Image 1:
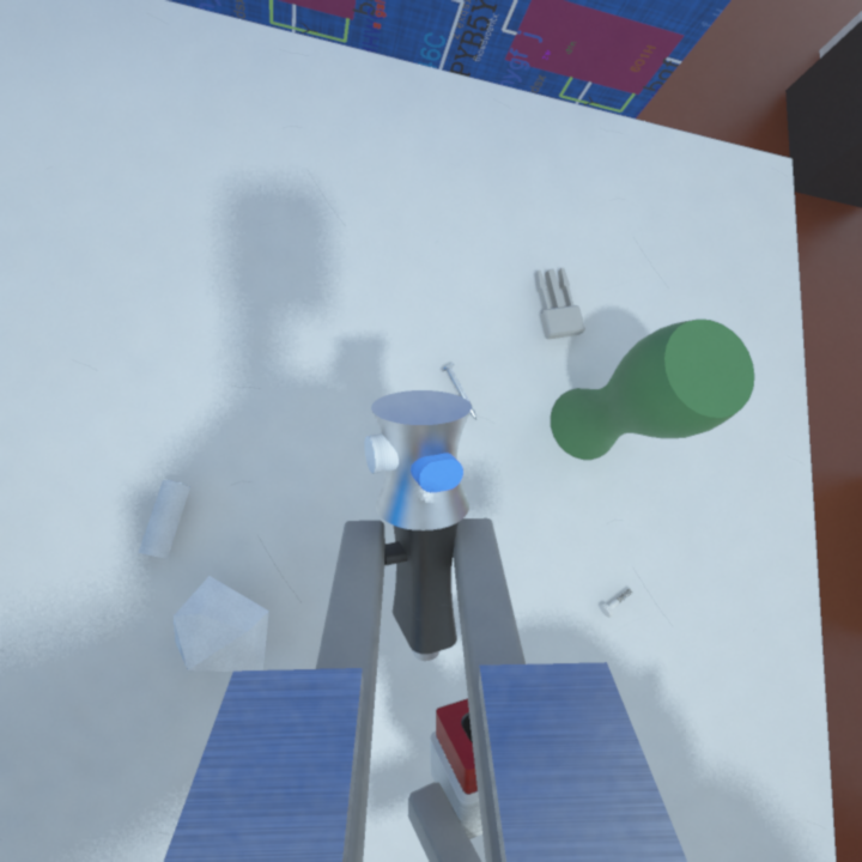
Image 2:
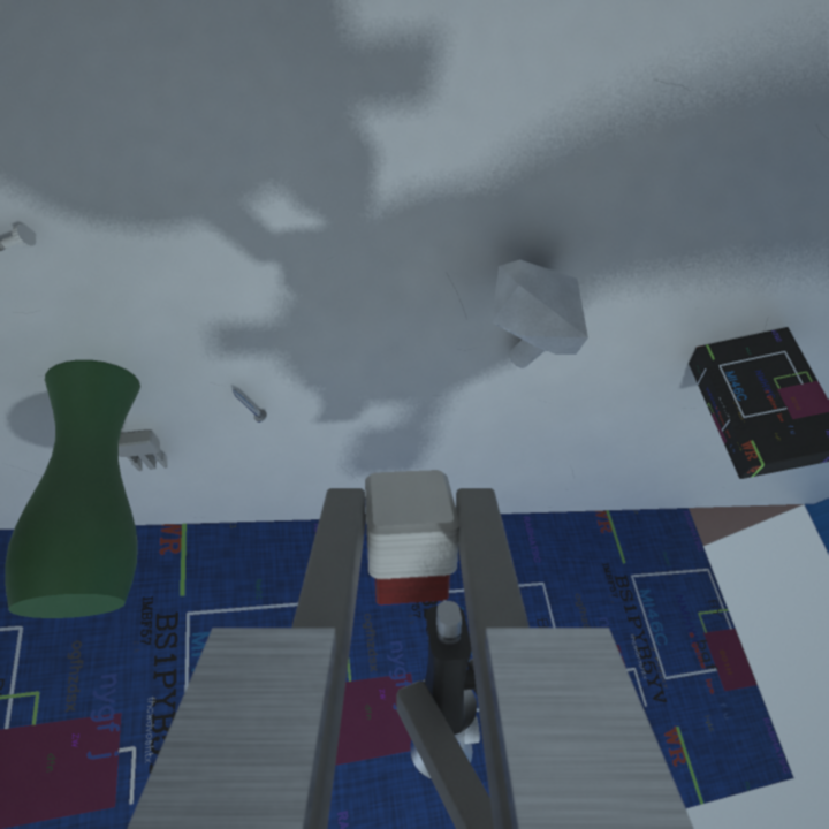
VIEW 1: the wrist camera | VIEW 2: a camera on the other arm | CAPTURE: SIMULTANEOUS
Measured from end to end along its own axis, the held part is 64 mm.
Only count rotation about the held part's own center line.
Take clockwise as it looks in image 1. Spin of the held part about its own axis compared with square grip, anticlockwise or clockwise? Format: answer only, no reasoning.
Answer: anticlockwise
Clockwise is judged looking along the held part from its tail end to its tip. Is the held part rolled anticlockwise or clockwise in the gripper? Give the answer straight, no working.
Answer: anticlockwise
